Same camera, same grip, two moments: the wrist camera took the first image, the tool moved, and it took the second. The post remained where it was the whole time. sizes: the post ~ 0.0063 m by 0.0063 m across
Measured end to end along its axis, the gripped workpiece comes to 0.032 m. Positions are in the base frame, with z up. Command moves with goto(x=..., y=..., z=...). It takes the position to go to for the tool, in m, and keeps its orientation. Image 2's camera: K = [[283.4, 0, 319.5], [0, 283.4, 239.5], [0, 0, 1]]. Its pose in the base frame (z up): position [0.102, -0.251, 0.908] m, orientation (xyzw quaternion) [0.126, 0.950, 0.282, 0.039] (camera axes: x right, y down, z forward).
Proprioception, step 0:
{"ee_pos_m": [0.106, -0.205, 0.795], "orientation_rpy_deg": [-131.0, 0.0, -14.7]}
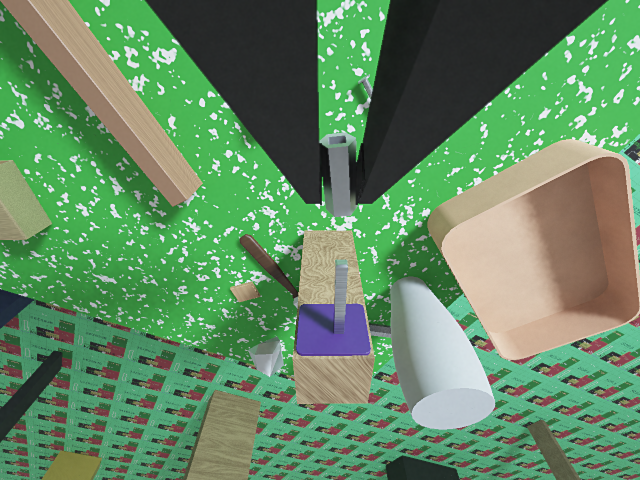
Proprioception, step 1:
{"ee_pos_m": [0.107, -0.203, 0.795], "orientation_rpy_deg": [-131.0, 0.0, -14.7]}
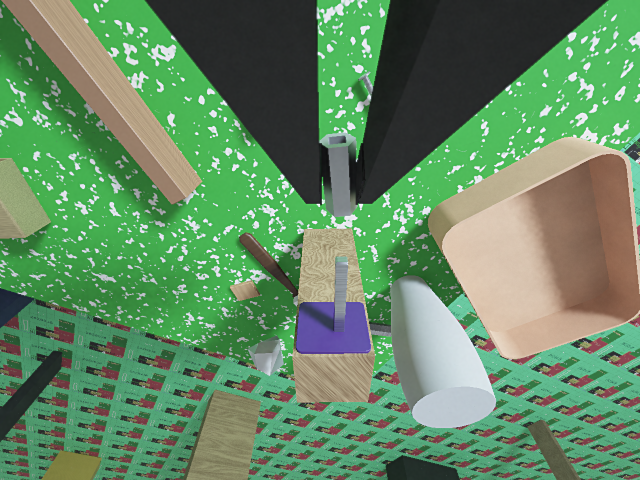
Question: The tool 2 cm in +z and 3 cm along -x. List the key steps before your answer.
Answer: Now at [0.107, -0.203, 0.795]
Move by [-0.030, 0.000, 0.020]
x: 0.107 - 0.030 = 0.077
y: -0.203 + 0.000 = -0.203
z: 0.795 + 0.020 = 0.815
Answer: goto(x=0.077, y=-0.203, z=0.815)
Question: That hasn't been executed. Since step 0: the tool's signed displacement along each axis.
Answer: [0.001, 0.002, 0.000]
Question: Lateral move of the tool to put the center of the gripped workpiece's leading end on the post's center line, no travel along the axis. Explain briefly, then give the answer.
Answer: Now at [0.107, -0.203, 0.795]
Move by [-0.001, 0.000, -0.001]
x: 0.107 - 0.001 = 0.106
y: -0.203 + 0.000 = -0.203
z: 0.795 - 0.001 = 0.794
Answer: goto(x=0.106, y=-0.203, z=0.794)
